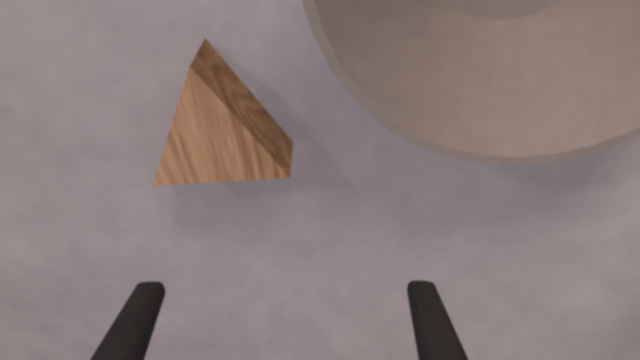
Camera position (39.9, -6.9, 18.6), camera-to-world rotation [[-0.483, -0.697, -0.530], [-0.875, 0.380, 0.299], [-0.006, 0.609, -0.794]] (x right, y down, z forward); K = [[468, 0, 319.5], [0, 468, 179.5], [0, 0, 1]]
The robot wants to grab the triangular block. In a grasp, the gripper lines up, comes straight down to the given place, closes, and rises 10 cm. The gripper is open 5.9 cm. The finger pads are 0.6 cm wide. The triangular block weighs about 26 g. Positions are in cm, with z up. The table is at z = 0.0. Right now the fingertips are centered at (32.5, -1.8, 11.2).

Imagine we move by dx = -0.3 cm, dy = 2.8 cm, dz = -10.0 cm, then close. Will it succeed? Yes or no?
No

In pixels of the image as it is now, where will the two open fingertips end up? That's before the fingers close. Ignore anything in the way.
(181, 128) and (317, 127)

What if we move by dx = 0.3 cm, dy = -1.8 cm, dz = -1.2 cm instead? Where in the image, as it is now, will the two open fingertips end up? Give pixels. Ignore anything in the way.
(227, 220) and (463, 219)

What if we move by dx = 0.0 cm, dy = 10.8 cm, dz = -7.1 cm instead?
(15, 235) and (151, 234)
